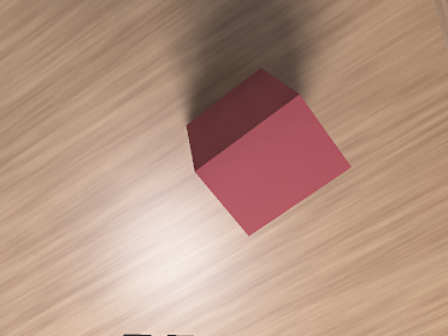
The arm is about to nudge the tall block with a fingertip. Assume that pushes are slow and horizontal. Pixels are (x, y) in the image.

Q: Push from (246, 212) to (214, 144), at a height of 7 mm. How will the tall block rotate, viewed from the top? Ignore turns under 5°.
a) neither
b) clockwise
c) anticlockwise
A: b
